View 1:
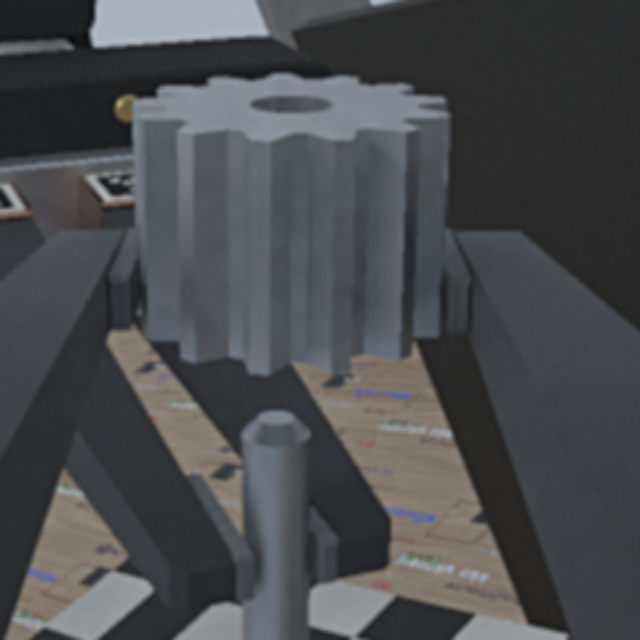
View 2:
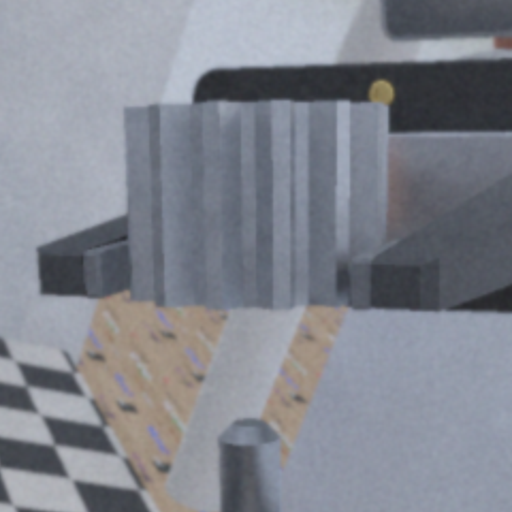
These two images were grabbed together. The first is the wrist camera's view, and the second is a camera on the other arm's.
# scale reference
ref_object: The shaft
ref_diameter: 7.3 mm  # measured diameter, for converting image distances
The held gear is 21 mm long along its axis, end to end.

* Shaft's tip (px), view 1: (276, 417)
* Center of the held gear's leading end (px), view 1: (289, 315)
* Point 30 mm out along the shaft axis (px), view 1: (276, 139)
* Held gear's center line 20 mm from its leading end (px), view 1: (290, 118)
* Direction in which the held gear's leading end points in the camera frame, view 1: [0.00, 0.97, 0.26]
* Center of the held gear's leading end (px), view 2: (257, 295)
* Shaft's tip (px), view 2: (248, 422)
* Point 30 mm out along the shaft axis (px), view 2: (242, 154)
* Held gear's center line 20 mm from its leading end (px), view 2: (255, 119)
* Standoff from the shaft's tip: 13.6 mm
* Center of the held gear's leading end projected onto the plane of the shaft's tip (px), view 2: (259, 407)
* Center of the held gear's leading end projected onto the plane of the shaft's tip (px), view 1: (288, 444)

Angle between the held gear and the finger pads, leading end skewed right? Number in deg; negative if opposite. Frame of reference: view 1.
0

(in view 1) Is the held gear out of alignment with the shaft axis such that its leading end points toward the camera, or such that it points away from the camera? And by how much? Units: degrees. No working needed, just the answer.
Away, 2°

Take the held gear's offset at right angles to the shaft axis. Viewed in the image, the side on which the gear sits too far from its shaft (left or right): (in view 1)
Right

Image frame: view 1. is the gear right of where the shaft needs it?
yes

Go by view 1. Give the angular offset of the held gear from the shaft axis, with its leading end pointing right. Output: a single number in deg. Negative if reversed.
0

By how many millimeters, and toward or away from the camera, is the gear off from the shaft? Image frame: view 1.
7.0 mm toward the camera.

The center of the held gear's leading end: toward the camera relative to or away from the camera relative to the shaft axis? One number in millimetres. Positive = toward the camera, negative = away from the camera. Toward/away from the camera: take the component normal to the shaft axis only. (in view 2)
-7.0

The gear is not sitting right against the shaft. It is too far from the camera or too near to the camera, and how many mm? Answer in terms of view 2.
Too far from the camera, by 7.0 mm.
